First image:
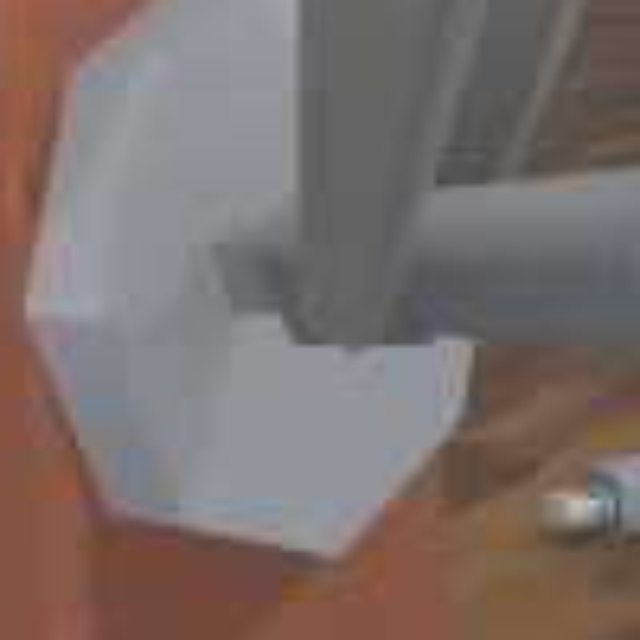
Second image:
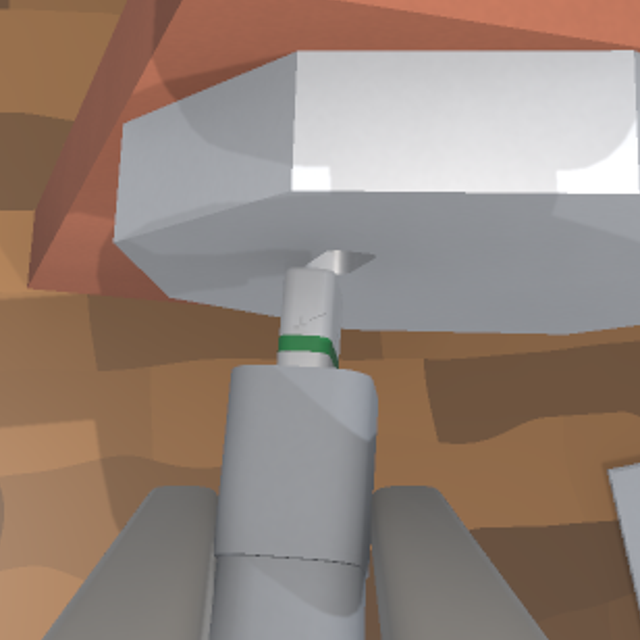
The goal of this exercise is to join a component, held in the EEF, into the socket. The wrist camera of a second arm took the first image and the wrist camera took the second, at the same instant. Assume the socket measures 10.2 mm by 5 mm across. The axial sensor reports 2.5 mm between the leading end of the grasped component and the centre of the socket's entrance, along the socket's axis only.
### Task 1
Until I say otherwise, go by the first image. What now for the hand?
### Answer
Swing the component's tail end 4 deg down in the image and 5 deg away from the camera, pivoting on its tip. Turn it 24 deg clockwise, as seen from its tail end. Move the component 2.7 mm away from the camera. Then guide it straight in.
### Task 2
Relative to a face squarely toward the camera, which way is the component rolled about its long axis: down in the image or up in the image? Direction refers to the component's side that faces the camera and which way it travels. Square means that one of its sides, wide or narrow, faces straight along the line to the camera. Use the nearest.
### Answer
Down
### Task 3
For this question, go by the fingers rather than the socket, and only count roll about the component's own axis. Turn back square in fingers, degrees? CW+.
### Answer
+7°
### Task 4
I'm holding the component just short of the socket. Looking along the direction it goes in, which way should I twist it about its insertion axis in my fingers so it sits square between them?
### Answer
Clockwise
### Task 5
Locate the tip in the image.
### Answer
(240, 267)
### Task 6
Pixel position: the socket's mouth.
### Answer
(239, 270)
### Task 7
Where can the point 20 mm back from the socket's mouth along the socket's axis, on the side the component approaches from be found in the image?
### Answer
(387, 281)
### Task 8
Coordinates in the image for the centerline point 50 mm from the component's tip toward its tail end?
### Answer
(617, 257)
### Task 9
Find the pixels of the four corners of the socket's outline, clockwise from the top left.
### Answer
(220, 227), (250, 219), (258, 312), (227, 322)
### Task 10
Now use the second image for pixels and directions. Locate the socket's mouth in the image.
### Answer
(338, 262)
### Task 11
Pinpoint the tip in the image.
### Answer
(314, 283)
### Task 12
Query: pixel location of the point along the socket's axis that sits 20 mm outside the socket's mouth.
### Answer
(331, 479)
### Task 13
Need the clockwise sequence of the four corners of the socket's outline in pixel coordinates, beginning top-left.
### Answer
(297, 270), (329, 249), (380, 254), (345, 275)
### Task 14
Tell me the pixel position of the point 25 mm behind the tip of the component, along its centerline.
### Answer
(292, 563)
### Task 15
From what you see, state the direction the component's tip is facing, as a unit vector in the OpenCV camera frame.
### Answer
[0.08, -0.92, 0.39]
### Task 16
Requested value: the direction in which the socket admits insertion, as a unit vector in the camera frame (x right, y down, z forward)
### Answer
[0.04, -0.95, 0.30]
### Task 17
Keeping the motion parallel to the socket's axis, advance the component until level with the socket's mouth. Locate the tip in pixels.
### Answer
(315, 258)
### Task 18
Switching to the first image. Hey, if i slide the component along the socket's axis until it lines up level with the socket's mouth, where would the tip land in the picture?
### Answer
(223, 265)
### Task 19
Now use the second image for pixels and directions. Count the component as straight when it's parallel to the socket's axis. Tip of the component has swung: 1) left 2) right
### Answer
2
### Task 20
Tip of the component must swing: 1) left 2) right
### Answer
1
